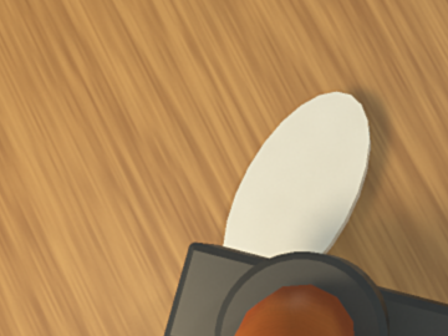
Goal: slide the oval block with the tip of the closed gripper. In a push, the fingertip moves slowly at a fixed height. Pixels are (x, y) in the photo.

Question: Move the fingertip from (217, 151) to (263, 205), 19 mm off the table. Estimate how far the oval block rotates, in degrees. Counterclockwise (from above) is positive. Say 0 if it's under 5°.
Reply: 20
